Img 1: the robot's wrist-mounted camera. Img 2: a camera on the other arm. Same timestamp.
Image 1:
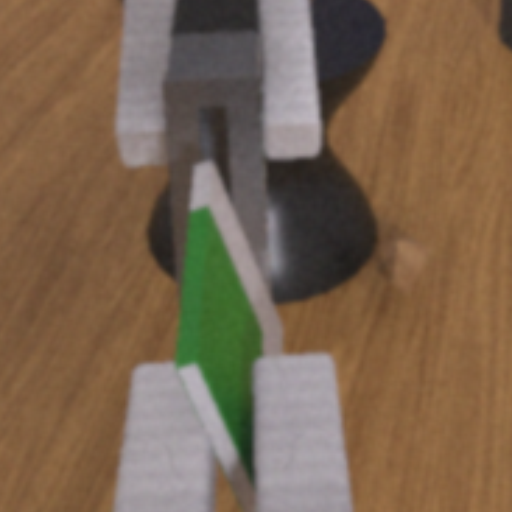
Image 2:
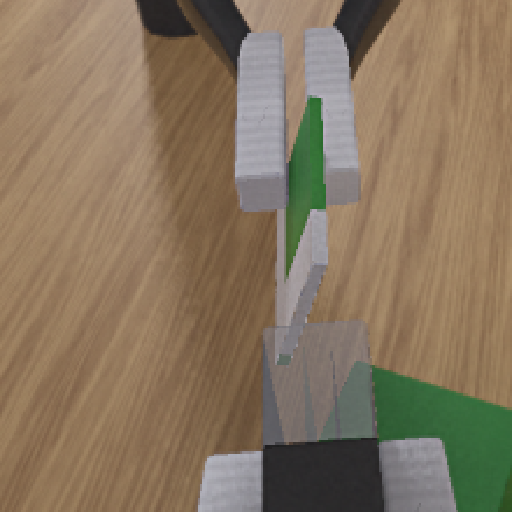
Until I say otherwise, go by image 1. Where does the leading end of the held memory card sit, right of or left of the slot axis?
right
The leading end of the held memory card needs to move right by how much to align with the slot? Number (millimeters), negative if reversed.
-2.7
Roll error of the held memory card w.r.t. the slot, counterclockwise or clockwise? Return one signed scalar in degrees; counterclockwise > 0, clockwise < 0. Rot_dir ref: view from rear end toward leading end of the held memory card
17
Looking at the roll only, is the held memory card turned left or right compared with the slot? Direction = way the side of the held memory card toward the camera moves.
left
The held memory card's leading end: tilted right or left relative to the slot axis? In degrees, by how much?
right, 1°
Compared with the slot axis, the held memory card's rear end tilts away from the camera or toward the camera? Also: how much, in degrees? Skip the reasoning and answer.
away, 3°
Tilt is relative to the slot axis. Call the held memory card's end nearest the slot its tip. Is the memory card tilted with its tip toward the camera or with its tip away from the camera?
It's tilted 3° with its tip toward the camera.
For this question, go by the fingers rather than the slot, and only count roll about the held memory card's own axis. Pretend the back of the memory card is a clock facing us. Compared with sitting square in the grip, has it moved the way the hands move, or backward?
It has moved backward, 17°.
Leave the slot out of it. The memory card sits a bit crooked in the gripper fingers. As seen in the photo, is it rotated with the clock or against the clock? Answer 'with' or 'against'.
against
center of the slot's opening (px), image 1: (218, 200)
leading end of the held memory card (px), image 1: (239, 247)
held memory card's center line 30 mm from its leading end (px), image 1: (234, 451)
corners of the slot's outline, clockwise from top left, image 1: (199, 109), (226, 107), (236, 286), (210, 288)
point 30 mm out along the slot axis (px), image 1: (211, 359)
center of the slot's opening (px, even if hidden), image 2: (323, 392)
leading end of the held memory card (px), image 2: (299, 318)
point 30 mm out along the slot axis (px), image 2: (314, 206)
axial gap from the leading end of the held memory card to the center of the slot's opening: 10.9 mm
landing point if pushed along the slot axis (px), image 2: (301, 394)
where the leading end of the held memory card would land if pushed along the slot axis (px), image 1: (239, 197)
